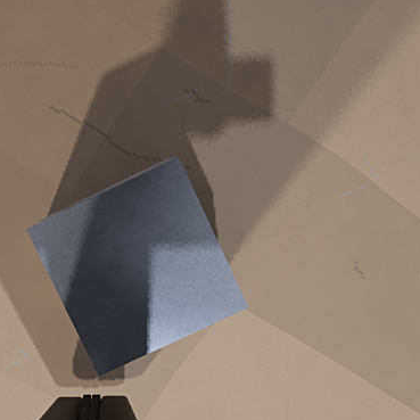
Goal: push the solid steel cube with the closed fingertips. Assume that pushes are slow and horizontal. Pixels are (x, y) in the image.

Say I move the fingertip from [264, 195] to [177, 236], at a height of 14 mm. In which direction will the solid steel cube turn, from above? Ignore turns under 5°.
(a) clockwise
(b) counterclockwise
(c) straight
c
